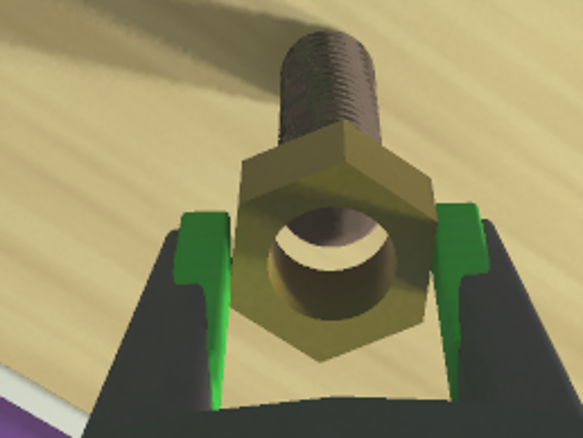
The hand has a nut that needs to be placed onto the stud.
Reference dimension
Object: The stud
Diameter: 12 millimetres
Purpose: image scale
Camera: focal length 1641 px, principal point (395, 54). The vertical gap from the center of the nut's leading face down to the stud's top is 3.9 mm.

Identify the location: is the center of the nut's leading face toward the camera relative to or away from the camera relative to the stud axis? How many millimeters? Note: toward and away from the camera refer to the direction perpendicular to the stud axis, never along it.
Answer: 0 mm
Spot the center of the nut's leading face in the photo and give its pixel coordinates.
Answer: (331, 216)
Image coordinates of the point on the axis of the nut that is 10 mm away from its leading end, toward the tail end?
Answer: (332, 263)
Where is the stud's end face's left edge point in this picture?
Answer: (276, 202)
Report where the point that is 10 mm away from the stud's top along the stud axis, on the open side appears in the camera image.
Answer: (333, 245)
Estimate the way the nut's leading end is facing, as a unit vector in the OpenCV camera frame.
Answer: [-0.05, -0.36, 0.93]
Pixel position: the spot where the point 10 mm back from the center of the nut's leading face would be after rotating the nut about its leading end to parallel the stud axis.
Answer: (332, 263)
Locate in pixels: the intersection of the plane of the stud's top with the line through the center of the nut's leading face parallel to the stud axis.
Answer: (330, 199)
